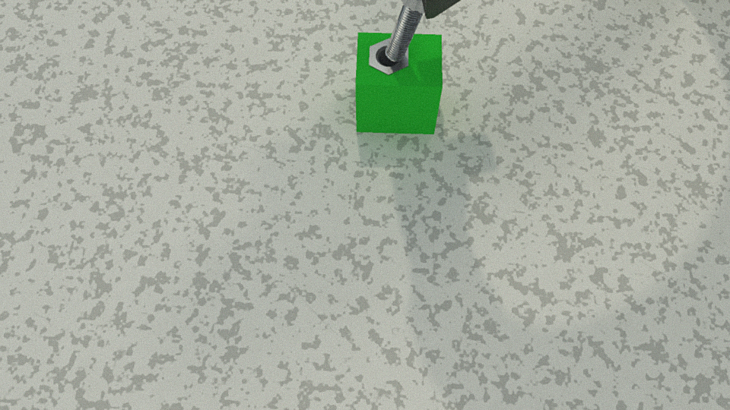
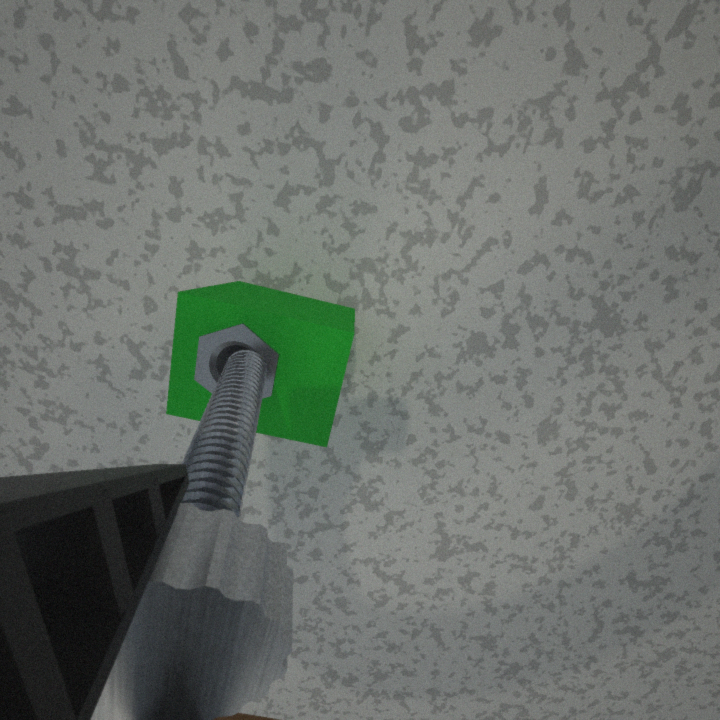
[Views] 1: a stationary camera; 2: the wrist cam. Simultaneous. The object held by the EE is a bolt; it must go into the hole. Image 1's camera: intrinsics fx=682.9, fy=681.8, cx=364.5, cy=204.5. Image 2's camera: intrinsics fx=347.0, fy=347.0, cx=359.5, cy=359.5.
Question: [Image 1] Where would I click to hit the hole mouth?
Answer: [388, 56]
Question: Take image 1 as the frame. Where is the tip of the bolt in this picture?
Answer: [394, 53]
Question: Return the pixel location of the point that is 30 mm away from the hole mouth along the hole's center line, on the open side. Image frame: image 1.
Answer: [390, 31]
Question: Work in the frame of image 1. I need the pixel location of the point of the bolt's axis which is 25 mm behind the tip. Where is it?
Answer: [401, 36]
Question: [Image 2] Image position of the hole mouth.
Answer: [236, 367]
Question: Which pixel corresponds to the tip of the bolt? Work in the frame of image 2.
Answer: [246, 367]
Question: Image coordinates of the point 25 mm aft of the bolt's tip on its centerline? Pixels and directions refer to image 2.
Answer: [236, 400]
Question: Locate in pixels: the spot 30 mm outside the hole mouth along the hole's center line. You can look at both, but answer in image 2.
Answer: [204, 395]
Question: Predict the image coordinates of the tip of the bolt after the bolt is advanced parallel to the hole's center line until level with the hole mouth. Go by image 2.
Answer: [248, 366]
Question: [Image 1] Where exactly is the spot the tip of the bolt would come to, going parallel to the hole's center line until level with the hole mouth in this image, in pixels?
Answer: [394, 54]
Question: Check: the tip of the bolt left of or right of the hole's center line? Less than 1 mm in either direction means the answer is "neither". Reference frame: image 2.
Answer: right
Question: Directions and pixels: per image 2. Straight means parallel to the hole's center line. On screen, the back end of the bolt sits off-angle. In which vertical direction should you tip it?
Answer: Up
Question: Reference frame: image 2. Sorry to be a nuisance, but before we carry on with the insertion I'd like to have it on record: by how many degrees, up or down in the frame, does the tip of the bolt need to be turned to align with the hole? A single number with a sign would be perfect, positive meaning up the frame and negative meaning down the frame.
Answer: -9°
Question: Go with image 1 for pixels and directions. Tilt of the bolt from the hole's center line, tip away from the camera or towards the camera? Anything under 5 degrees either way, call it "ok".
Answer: away
